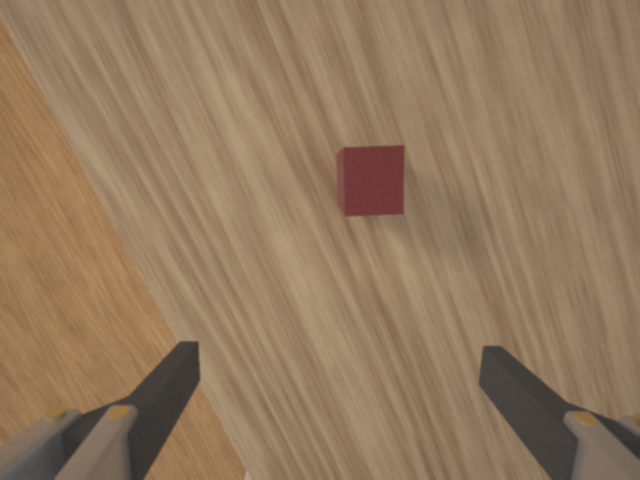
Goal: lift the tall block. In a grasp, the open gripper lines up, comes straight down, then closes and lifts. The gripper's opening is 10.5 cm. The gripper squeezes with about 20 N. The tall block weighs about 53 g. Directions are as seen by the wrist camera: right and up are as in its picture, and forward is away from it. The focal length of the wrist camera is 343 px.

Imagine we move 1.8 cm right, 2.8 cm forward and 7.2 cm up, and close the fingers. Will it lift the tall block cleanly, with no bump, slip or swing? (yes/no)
no

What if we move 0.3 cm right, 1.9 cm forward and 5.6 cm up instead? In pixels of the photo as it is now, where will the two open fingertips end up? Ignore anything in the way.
(222, 215) and (466, 220)

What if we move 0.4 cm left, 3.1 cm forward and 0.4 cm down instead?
(214, 346) and (440, 350)

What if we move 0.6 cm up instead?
(199, 346) and (480, 350)

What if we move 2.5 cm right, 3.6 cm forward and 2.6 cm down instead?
(278, 389) and (497, 392)

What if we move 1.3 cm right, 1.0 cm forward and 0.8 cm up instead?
(240, 332) and (501, 336)

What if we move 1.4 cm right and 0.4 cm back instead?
(234, 365) and (523, 369)

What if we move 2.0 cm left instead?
(147, 361) and (428, 365)

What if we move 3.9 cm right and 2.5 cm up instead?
(303, 293) and (583, 297)
